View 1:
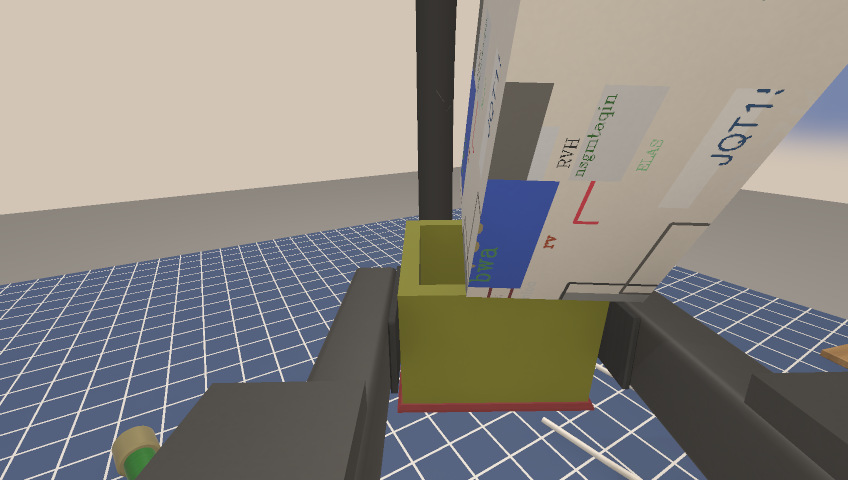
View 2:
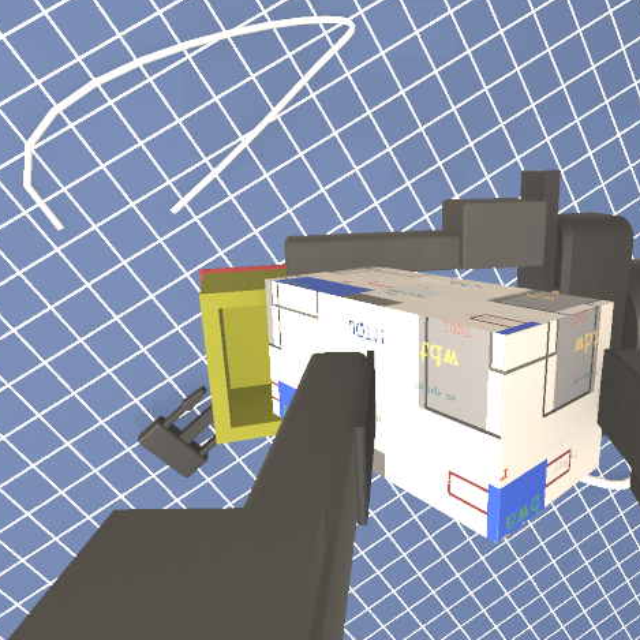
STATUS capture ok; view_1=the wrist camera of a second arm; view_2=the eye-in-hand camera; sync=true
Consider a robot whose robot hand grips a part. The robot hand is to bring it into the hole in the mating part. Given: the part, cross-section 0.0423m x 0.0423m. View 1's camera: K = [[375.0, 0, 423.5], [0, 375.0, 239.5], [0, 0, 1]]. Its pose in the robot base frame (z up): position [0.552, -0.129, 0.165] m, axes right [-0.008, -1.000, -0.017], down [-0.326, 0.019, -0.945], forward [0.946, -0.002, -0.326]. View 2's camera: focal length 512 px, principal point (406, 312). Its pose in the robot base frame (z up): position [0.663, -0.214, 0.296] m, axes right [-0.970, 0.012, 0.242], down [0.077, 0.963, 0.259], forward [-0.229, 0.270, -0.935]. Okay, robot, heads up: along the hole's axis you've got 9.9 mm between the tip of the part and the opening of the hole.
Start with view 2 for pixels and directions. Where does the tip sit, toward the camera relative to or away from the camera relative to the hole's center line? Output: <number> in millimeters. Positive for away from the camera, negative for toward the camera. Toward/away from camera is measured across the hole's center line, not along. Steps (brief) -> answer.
View 2: tip at (326, 335), hole at (289, 362)
View 1: tip at (538, 234), hole at (487, 249)
Let g be the gap along the axis, d the offset away from view 2's camera, and s the offset to the right in view 2
s ≈ 14.9 mm
In view 2 it looks -4.8 mm out along the axis: 0.36 g + 0.93 d - 0.11 s = -4.8
In view 1 it looks 5.0 mm out along the axis: 0.91 g - 0.21 d - 0.36 s = 5.0
Solving: g = 9.7 mm, d = -7.2 mm
=> -7.2
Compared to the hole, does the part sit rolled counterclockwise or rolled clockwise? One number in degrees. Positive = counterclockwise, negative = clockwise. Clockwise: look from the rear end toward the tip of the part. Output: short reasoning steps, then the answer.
Across its tip, its midline runs from (324, 272) to (328, 394)
Matched to the hole, that would run from (322, 272) to (330, 394)
So it's rolled about 2° clockwise
=> -2
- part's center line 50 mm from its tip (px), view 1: (608, 44)
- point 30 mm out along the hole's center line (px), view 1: (493, 153)
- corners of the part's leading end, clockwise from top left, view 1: (459, 182), (594, 186), (642, 302), (465, 297)
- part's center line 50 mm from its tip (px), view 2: (436, 371)
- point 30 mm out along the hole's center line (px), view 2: (301, 397)
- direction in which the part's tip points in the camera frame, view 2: [-0.69, -0.16, 0.70]
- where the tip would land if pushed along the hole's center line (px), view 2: (321, 327)
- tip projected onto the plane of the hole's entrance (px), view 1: (535, 265)
